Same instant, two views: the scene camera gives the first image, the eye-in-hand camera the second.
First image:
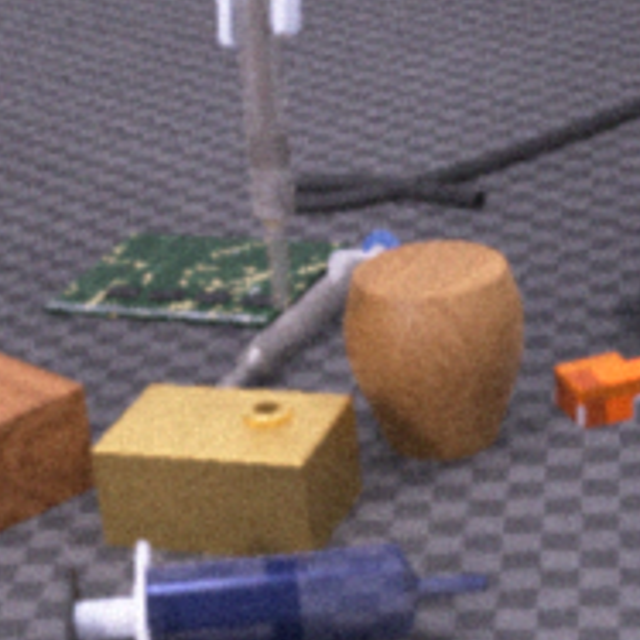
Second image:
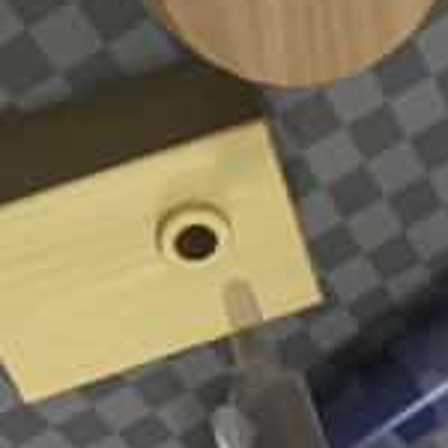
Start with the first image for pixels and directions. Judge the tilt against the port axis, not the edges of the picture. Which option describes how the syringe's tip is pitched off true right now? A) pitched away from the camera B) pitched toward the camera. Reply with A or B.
B
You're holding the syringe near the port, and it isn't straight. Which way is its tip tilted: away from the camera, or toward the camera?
toward
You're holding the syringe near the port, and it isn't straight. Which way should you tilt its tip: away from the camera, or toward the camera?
away
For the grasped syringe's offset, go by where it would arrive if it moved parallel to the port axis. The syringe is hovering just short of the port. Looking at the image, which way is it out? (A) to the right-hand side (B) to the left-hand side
A
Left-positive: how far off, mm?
-6 mm
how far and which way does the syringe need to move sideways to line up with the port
6 mm left
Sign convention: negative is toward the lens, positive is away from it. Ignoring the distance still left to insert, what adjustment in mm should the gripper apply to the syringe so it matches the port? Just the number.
-4
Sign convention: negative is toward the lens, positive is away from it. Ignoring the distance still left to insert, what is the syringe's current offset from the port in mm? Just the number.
4
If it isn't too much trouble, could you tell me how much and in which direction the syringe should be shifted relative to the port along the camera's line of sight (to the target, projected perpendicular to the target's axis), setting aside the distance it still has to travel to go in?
4 mm toward the camera
